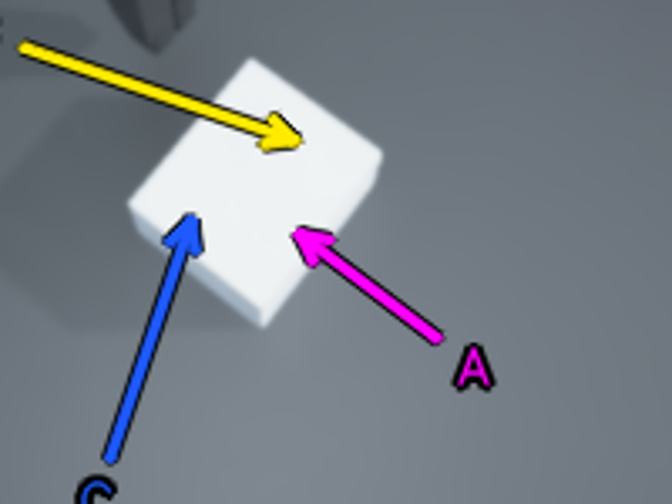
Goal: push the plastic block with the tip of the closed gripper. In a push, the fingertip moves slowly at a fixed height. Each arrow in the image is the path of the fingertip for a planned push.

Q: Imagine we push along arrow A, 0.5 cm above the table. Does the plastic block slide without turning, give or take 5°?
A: Yes
